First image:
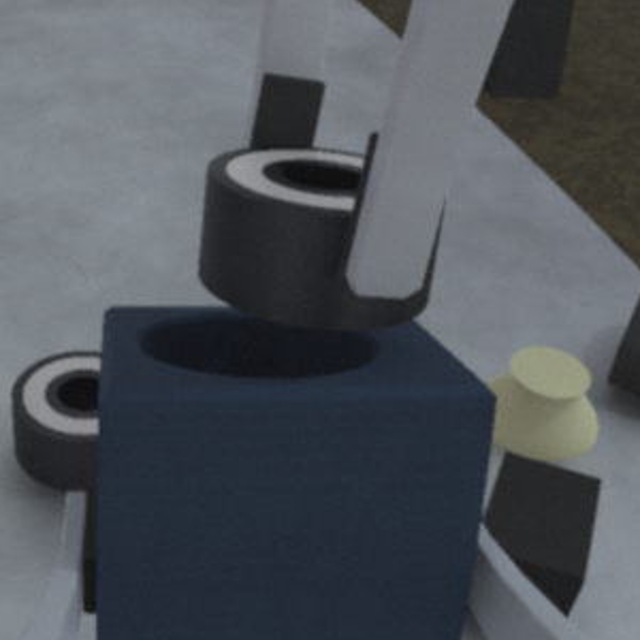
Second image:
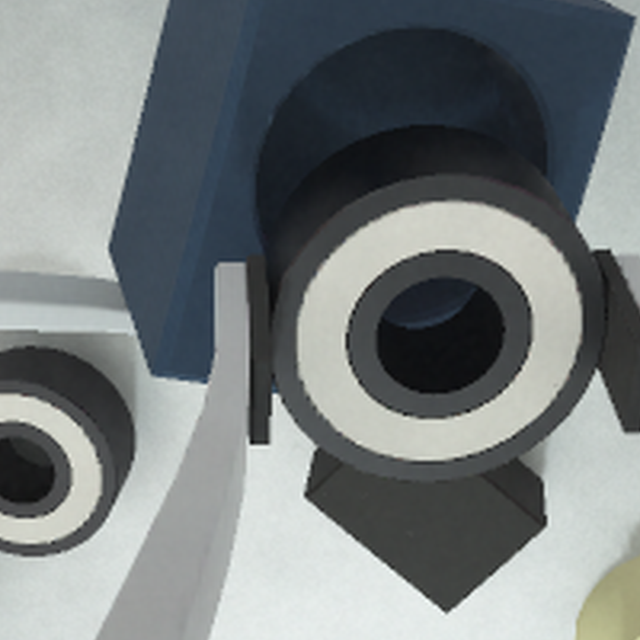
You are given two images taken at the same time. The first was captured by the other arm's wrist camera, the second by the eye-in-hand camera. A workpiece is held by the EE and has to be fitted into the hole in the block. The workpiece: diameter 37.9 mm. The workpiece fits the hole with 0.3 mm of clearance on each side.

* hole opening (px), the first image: (258, 341)

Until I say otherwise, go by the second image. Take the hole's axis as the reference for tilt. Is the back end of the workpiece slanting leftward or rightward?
It slants leftward.
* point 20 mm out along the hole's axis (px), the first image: (263, 218)
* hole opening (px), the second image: (407, 178)
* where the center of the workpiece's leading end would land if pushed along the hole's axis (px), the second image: (395, 244)
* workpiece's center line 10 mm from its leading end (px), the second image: (431, 308)
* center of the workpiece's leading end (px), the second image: (419, 274)
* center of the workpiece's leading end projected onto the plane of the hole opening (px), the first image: (310, 339)

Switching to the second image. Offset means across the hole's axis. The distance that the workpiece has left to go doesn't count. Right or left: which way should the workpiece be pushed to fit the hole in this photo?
It should be pushed to the right.

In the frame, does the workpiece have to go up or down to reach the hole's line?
It has to go up in the frame.

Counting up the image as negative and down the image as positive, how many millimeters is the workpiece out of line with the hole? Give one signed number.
+9 mm
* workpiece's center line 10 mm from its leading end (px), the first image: (321, 222)
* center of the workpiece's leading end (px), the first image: (313, 281)
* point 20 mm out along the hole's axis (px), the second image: (462, 236)

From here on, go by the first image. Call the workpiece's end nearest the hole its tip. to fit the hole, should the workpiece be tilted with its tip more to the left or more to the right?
right

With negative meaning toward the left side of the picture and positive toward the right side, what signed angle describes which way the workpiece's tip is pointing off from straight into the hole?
-5°
